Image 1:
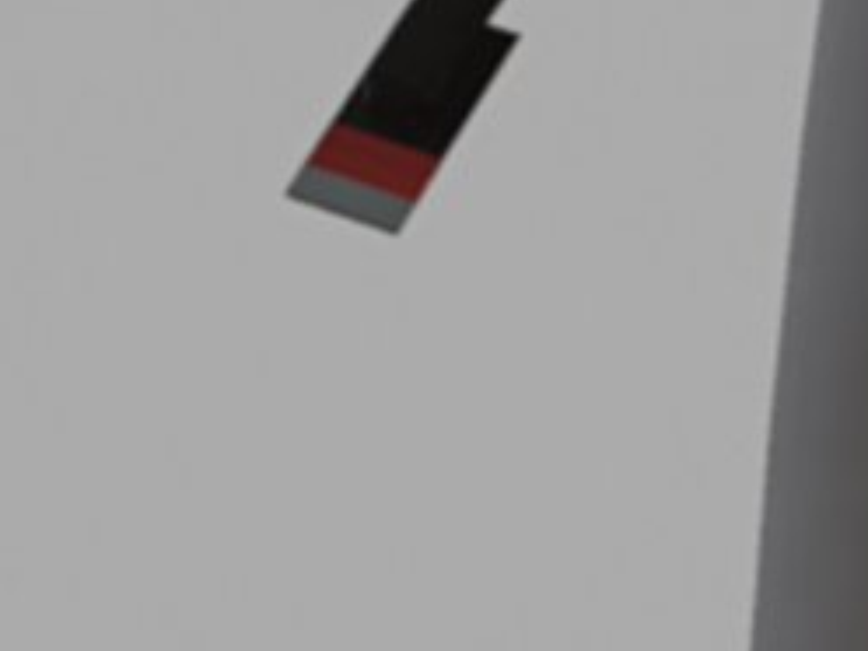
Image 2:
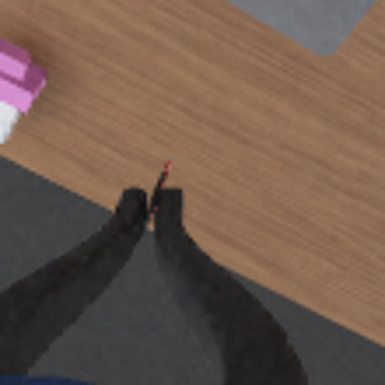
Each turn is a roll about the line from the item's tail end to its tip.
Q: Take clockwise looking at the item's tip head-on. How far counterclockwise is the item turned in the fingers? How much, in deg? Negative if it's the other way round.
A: +18

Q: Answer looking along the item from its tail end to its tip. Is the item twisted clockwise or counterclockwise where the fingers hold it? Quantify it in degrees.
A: 18° clockwise

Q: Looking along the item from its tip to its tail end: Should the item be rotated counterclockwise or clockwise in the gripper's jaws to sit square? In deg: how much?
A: 18° clockwise

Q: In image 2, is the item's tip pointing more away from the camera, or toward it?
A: away

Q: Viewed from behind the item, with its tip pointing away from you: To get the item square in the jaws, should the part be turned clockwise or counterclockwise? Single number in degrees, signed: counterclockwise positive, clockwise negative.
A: +18
